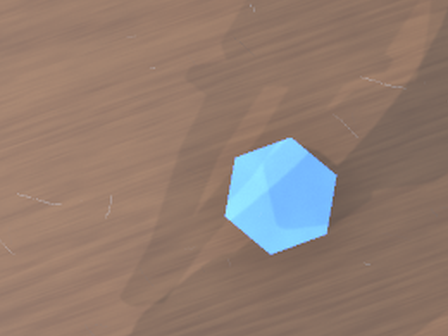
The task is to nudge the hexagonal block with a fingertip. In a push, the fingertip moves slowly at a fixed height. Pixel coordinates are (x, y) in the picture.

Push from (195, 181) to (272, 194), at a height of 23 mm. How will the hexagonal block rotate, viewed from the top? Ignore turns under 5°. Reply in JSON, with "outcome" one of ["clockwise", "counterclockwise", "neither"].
{"outcome": "neither"}

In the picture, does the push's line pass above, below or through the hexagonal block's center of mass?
Through it

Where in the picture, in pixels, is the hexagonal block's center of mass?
(280, 196)

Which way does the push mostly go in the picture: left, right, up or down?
right
